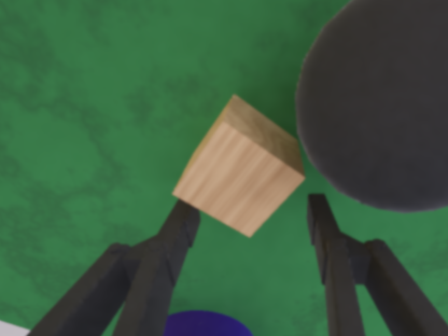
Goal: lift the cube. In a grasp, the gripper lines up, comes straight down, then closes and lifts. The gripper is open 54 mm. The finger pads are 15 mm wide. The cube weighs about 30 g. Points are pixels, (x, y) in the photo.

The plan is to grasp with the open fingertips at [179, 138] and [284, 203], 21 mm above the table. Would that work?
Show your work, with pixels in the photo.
Way in: clear.
The fingers overlap it by 16 mm from their tips.
Width at the pads: 36 mm
Once gripped, the pads press on it head-on.
Weight: about 30 g
Center of mass: [241, 164], 4 mm horizontally from the middle of where it's gripped
The pads can hold that.
Answer: Yes.
